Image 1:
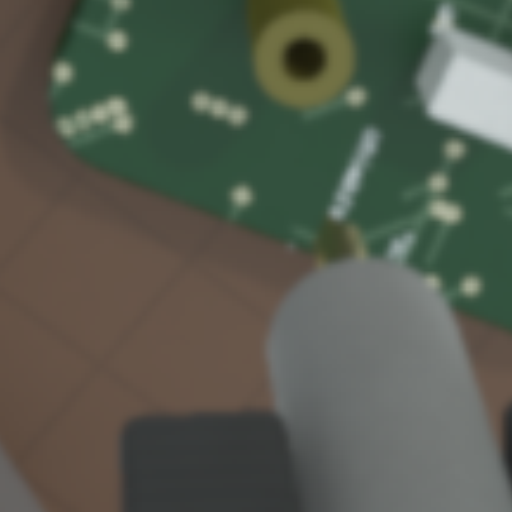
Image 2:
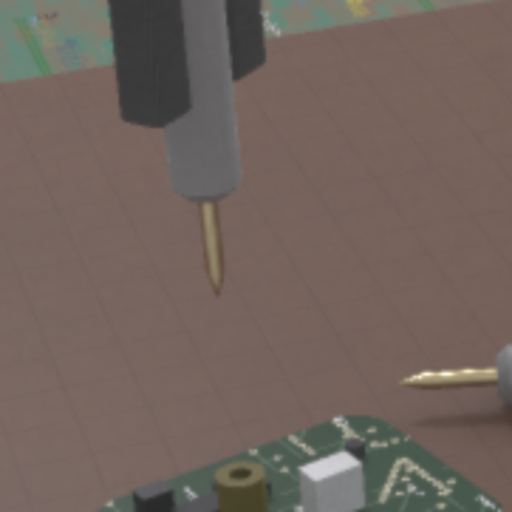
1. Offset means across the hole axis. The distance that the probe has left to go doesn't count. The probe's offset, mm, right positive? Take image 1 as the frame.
-0.8 mm
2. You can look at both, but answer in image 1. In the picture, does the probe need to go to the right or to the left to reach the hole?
It needs to go to the right.
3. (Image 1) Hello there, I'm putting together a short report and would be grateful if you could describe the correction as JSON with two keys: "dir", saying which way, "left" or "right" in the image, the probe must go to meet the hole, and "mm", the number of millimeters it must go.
{"dir": "right", "mm": 0.8}
